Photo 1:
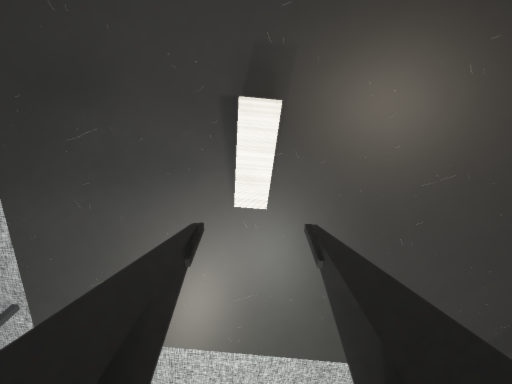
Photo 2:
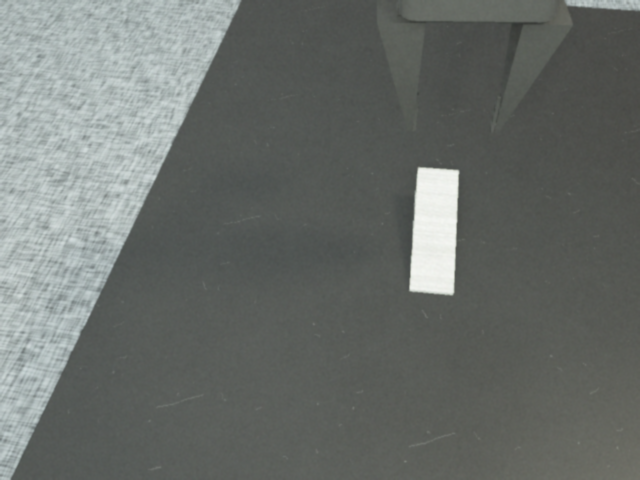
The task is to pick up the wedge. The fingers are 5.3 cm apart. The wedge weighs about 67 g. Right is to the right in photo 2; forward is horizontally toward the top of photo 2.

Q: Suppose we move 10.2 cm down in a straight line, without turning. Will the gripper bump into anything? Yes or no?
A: No
